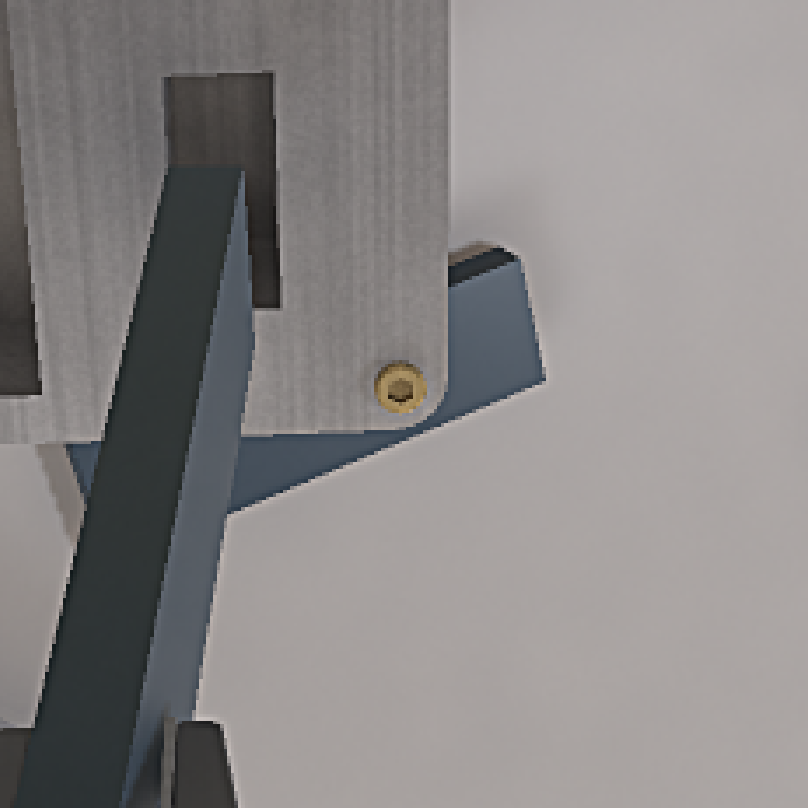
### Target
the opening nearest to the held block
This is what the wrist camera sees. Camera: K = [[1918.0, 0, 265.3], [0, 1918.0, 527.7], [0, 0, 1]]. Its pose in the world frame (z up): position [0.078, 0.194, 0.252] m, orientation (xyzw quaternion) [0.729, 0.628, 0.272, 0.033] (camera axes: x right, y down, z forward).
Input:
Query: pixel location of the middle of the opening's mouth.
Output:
(223, 195)

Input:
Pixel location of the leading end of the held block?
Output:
(213, 257)

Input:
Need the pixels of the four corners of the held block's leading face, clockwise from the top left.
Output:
(167, 164), (243, 166), (255, 343), (185, 341)

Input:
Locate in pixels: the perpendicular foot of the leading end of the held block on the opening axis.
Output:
(222, 257)

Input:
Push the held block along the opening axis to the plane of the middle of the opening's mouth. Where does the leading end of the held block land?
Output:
(215, 196)

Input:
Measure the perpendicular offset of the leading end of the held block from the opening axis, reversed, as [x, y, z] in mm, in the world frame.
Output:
[0.0, 0.9, 0.3]

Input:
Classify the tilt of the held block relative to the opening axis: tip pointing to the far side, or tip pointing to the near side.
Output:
near side

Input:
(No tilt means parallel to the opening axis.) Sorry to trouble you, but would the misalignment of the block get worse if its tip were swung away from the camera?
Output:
No

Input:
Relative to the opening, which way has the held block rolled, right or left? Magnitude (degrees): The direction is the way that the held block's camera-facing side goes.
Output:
0 degrees

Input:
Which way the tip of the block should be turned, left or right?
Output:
It should be turned to the left.

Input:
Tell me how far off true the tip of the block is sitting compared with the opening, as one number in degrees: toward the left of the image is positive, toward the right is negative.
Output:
-6°

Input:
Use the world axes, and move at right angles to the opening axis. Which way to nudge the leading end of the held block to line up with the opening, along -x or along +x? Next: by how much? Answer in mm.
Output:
0 mm

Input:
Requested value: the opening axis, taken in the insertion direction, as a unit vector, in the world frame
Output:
[0.01, 0.34, -0.94]

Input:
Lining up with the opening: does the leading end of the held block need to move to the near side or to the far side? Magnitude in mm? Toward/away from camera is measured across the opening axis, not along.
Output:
0 mm

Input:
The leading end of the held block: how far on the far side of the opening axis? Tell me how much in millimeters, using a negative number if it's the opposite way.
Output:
0
